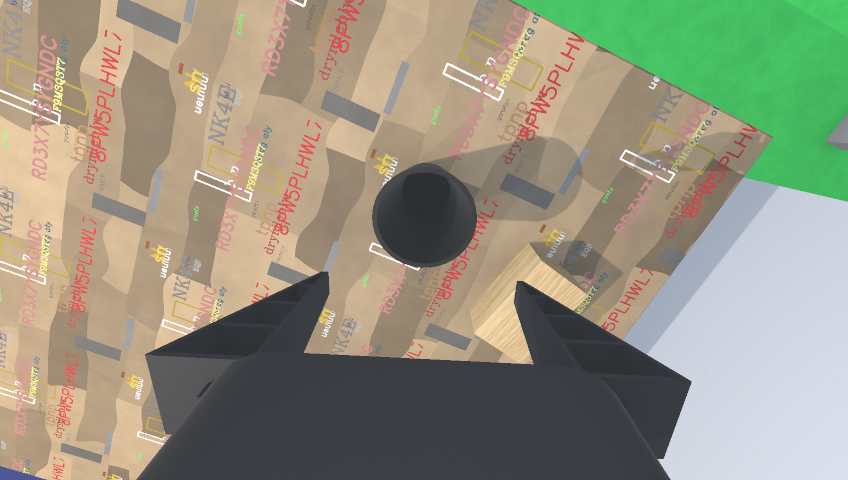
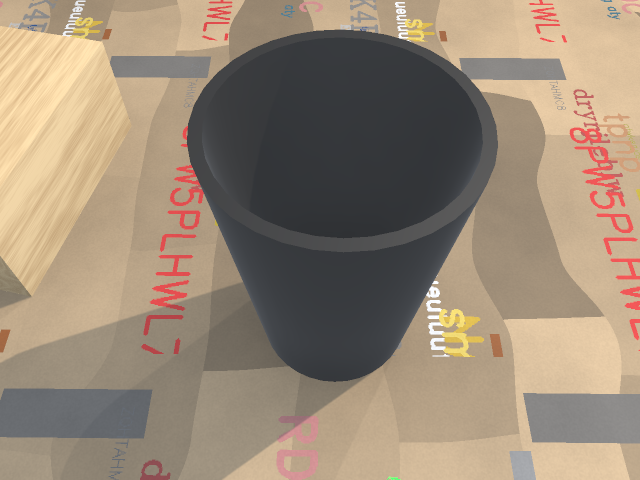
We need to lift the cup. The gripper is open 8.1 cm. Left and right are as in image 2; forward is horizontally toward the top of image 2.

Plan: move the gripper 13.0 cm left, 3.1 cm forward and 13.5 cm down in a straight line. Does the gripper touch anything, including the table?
No.
